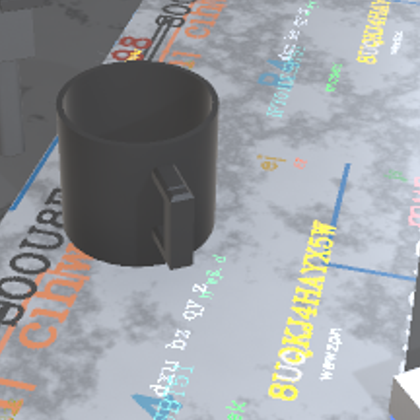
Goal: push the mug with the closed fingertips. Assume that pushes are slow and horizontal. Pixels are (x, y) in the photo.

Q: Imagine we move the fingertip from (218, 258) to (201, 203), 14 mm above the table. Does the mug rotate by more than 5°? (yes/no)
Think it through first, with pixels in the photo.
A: In the photo, it goes mostly up.
The center of mass is at (141, 177). Projected to the push's height, it's at (142, 203).
The push's line passes right of the center of mass.
Pushing up, right of the center of mass, turns it counterclockwise.
Answer: yes
